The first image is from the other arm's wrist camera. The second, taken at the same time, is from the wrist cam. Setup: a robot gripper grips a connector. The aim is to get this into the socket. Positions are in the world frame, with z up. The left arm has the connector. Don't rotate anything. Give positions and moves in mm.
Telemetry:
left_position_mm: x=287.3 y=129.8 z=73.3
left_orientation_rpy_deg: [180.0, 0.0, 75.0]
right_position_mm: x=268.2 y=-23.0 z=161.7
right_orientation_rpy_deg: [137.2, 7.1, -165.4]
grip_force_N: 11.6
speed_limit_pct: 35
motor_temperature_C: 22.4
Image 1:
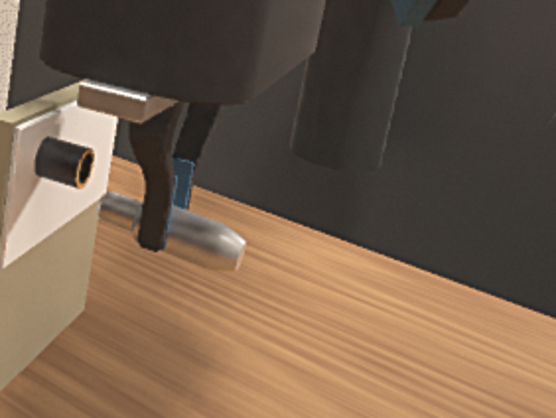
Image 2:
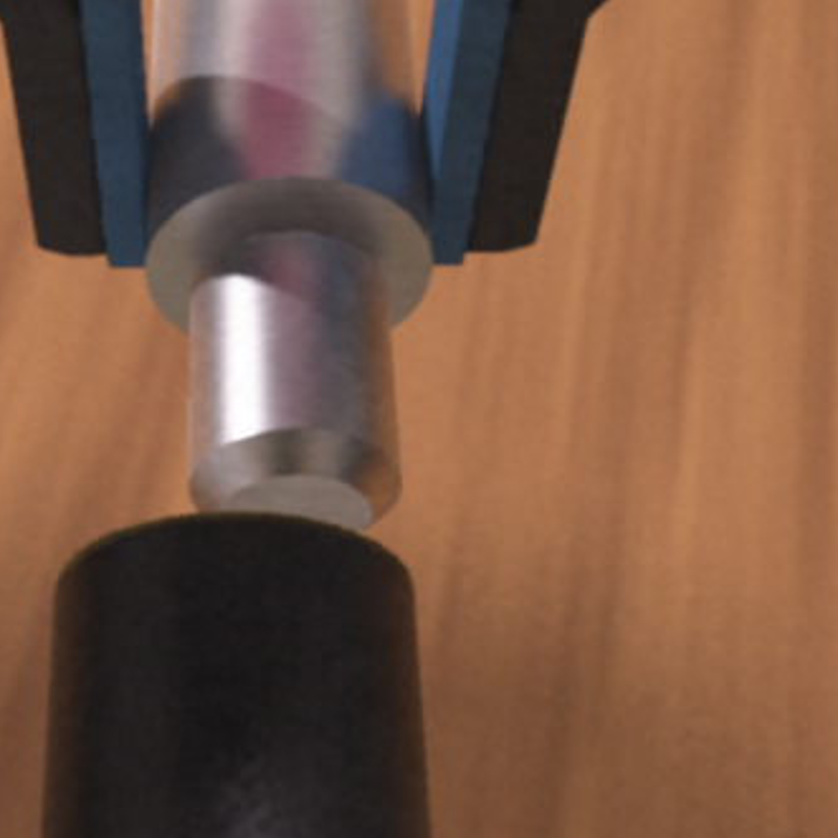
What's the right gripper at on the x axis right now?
268.2 mm
